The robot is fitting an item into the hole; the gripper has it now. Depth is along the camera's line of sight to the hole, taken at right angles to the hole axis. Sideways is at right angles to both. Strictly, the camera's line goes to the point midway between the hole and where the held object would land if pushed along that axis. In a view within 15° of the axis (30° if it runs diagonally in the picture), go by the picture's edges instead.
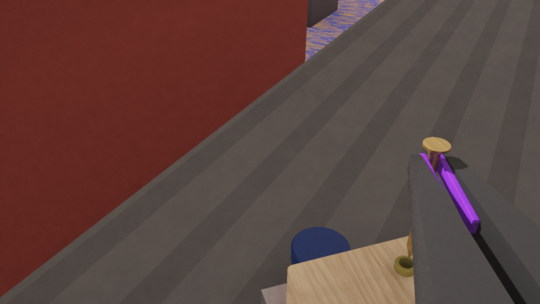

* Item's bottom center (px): (409, 256)
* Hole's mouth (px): (406, 262)
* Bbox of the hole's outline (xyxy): [398, 257, 413, 268]
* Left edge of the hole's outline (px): (398, 260)
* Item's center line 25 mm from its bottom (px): (421, 207)
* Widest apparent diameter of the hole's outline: 15 px
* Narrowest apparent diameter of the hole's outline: 10 px
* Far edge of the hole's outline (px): (407, 257)
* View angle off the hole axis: 45°
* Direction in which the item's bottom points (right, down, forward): [-0.01, 0.83, 0.55]
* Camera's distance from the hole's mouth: 19.2 cm
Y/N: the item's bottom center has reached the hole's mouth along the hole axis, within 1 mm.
No
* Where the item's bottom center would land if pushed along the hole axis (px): (407, 264)
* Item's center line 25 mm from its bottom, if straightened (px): (421, 207)
